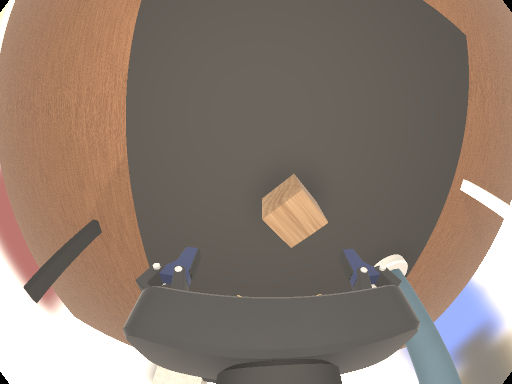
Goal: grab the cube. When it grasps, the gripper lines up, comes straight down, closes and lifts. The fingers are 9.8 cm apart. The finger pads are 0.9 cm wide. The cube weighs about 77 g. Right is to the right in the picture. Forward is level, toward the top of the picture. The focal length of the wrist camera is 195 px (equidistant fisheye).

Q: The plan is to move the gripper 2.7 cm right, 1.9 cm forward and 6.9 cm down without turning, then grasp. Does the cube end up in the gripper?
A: No

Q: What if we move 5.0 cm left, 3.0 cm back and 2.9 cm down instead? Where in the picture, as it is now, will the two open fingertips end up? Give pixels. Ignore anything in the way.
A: (164, 253) and (267, 261)

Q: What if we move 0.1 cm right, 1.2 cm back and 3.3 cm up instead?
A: (192, 301) and (351, 301)
